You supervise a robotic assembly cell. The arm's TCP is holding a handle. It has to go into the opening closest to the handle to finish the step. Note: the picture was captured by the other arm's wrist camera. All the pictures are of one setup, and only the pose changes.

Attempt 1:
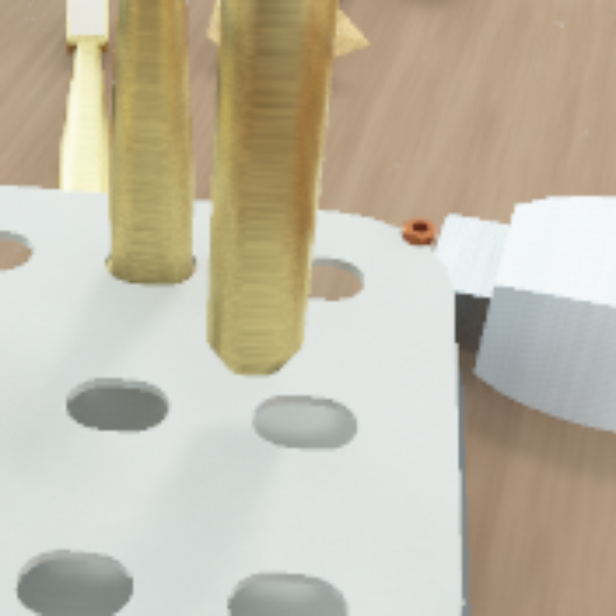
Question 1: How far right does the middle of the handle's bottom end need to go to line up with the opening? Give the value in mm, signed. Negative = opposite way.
+7.7
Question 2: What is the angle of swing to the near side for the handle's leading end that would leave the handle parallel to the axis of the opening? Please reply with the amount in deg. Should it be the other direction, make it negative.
-2.3
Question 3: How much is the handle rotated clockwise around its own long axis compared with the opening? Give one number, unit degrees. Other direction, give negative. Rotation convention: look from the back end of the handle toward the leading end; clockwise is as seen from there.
-4.7
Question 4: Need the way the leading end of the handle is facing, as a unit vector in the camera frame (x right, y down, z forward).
[-0.01, 0.72, 0.70]

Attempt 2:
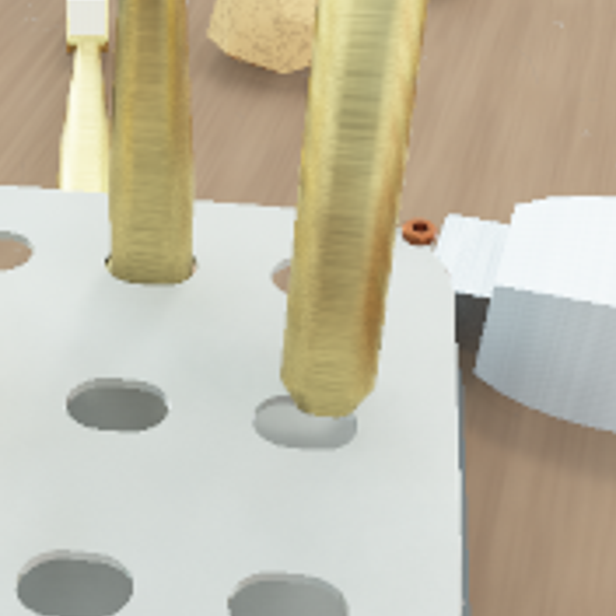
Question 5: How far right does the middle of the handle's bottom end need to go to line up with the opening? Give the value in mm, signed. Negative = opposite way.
-2.4
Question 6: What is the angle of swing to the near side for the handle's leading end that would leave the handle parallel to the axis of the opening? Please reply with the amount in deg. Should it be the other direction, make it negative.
-15.8
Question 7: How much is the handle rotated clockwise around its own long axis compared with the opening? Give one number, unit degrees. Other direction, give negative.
0.0
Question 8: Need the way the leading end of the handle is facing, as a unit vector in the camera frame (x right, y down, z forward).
[-0.04, 0.86, 0.51]

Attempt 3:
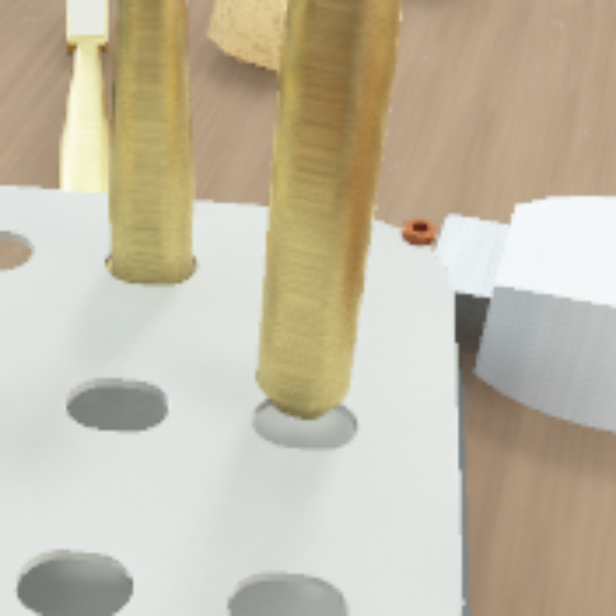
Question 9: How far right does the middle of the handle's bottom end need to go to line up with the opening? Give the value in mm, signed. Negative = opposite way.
+0.9
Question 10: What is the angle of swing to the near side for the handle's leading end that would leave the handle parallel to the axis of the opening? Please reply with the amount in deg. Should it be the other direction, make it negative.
0.0
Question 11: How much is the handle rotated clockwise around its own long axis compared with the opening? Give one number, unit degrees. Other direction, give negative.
+13.6
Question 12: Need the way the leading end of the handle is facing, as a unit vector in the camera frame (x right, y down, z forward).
[-0.01, 0.69, 0.73]
